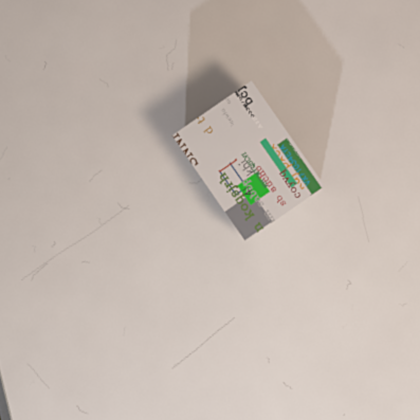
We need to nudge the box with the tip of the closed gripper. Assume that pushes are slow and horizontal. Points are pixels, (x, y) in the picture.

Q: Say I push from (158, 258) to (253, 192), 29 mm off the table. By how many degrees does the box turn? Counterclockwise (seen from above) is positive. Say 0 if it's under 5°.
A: 15
